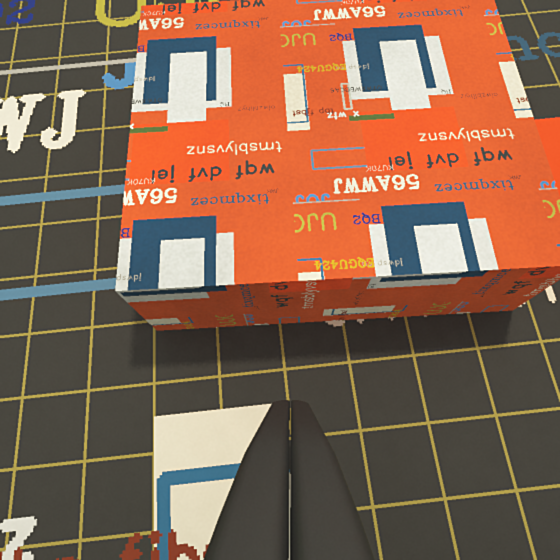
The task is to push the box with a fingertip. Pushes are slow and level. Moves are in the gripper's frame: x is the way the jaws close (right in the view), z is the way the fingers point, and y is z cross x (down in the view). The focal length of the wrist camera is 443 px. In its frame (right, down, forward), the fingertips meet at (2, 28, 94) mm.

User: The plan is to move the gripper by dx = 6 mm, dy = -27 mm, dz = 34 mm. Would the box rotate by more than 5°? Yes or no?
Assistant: No

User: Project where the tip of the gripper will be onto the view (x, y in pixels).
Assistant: (316, 228)

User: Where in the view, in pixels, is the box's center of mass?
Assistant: (325, 156)

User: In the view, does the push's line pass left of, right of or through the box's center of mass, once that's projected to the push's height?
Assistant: Through it

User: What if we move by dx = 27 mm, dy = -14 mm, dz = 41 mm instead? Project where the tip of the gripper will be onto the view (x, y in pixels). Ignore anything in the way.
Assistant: (389, 260)

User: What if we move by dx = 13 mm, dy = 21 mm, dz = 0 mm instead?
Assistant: (344, 474)

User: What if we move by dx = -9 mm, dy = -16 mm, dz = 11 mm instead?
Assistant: (249, 318)
